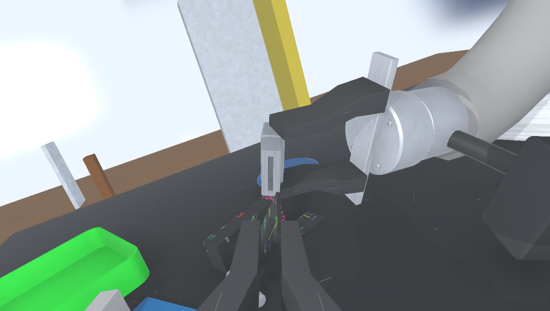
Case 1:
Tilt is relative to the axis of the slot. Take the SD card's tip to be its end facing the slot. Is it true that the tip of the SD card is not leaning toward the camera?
Yes
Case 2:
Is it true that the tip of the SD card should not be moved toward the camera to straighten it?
No
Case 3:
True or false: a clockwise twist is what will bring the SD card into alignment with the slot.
False
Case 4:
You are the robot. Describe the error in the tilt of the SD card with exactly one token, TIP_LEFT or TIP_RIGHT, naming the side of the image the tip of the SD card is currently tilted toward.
TIP_LEFT
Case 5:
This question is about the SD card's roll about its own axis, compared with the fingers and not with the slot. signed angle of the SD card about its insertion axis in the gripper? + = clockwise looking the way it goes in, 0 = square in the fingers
+20.3°
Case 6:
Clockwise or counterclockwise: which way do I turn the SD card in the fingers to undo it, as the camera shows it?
counterclockwise
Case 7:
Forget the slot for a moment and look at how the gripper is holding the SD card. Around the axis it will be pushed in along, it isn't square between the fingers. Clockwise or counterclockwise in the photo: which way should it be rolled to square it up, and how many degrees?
counterclockwise, 20.3 degrees
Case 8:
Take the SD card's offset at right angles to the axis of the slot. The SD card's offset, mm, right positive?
1.9 mm
